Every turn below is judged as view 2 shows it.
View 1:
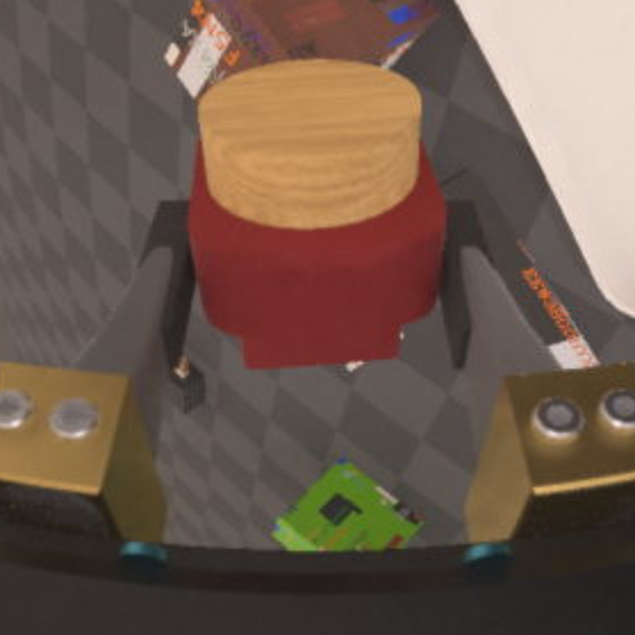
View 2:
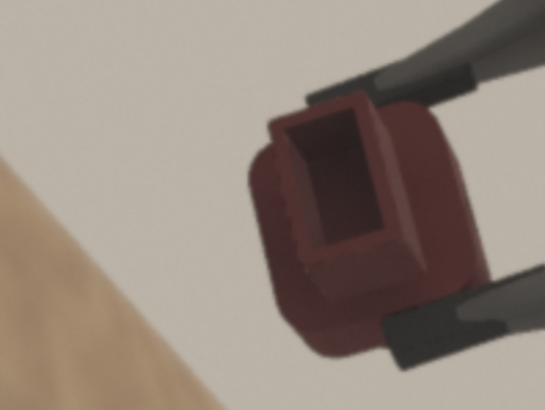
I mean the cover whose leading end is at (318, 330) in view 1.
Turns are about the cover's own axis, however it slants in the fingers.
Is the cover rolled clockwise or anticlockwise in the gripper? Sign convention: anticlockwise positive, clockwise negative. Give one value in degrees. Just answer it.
-4
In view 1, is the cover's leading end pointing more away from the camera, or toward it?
Away
